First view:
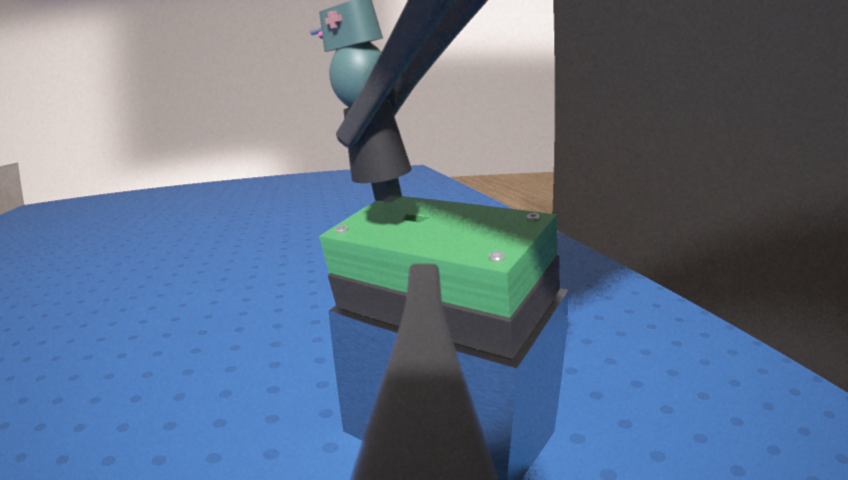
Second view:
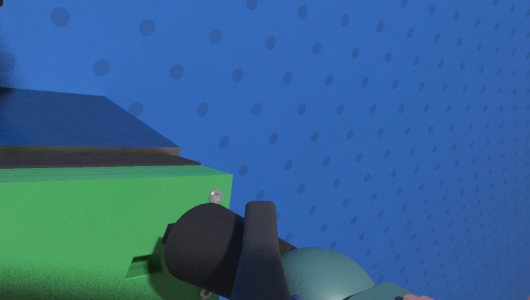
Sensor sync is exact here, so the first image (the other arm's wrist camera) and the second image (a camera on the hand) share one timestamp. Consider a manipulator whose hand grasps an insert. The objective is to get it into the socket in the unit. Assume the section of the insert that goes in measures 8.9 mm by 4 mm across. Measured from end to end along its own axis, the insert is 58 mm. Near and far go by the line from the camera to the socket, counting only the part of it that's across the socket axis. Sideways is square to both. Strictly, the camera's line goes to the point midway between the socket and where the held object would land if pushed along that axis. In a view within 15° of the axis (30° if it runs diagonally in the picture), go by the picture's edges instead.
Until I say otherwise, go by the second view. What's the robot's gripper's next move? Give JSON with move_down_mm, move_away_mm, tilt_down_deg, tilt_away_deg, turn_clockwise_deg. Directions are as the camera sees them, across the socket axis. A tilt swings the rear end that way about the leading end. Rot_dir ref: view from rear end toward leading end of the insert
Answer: {"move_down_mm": 10.0, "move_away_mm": 6.3, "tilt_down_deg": 1, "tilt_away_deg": -5, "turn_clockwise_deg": -1}
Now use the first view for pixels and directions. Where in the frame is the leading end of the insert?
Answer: [387, 199]
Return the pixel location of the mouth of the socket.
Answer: [414, 217]
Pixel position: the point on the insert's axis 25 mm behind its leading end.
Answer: [368, 117]
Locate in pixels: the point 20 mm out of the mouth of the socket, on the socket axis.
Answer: [404, 159]
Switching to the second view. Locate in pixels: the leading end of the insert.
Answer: [178, 230]
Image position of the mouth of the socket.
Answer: [146, 265]
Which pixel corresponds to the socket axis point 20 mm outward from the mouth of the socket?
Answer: [196, 297]
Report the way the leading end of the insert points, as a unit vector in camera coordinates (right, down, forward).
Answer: [-0.73, -0.19, 0.65]
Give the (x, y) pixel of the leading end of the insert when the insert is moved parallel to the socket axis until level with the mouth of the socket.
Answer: [150, 217]
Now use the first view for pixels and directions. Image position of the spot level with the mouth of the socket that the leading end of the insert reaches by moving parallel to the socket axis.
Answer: [393, 233]
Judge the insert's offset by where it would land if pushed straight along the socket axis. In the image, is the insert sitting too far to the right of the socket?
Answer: No
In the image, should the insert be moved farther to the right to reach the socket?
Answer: Yes
